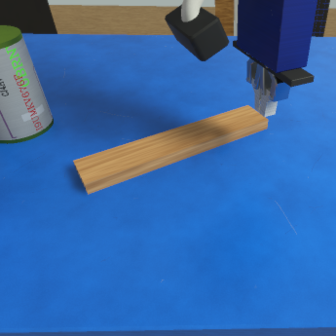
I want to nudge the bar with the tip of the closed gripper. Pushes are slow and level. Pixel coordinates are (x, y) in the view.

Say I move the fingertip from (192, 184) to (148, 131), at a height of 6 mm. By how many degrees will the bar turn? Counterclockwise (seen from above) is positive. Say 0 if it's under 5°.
-36
